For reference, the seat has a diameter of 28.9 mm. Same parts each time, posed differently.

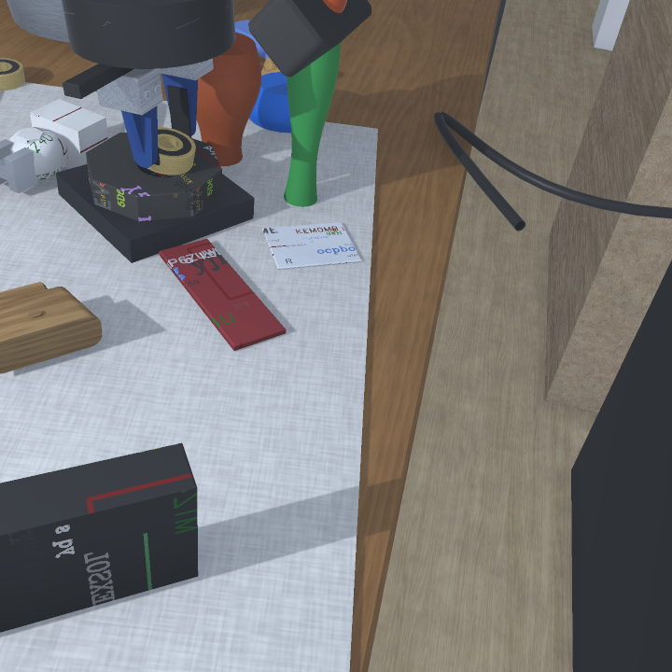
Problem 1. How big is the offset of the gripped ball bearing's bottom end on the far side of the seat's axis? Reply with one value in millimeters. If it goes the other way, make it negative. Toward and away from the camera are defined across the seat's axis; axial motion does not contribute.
0

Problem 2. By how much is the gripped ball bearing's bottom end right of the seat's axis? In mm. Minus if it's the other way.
0
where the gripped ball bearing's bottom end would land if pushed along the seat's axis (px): [165, 163]

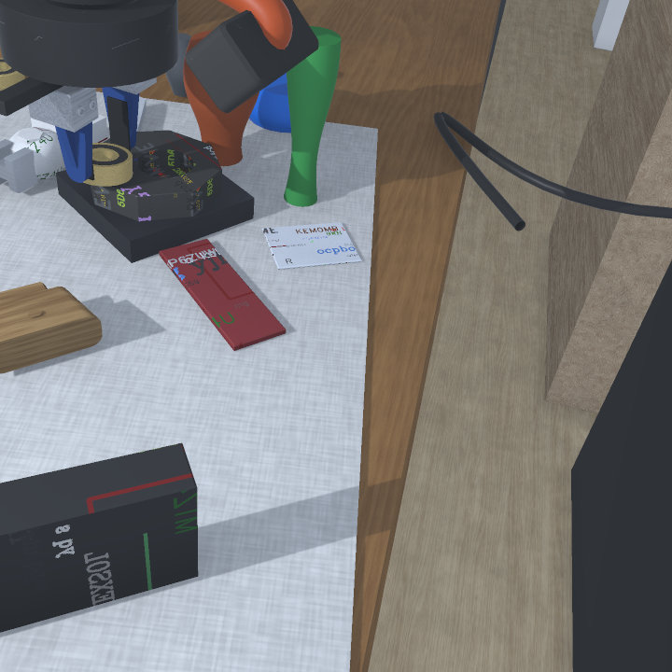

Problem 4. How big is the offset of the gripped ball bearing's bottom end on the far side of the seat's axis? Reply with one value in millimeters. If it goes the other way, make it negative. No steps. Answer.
-12

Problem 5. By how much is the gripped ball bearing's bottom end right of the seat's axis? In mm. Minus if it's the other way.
-31
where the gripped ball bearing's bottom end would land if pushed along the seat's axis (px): [103, 176]

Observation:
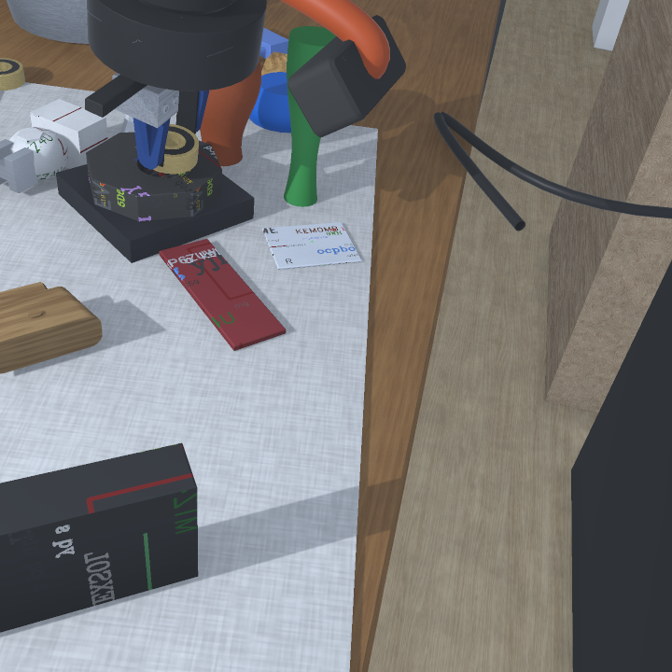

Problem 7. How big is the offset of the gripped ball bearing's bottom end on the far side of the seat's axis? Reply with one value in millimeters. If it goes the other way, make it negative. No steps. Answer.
-6

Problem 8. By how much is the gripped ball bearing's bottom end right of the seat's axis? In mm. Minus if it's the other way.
2
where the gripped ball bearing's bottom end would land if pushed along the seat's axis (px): [169, 168]

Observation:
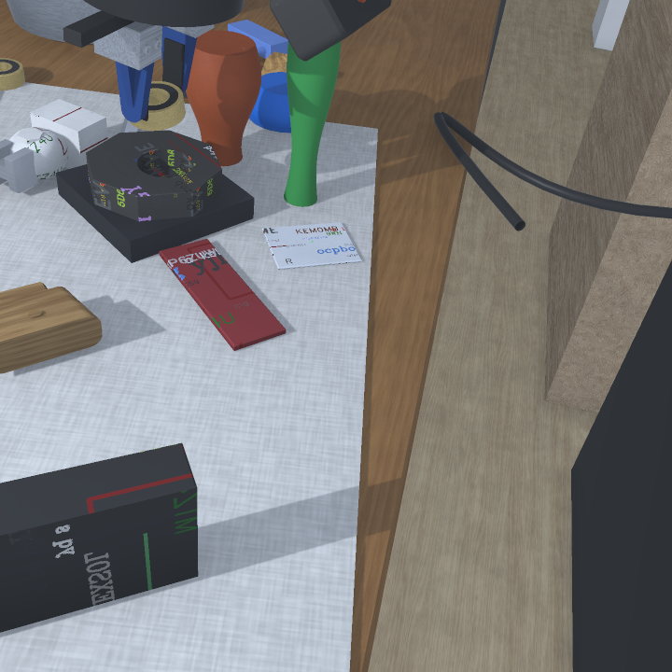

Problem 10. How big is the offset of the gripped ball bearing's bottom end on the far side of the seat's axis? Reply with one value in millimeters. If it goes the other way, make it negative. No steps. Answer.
3

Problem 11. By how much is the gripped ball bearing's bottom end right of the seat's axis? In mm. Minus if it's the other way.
-3
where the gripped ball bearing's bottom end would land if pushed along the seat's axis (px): [158, 159]
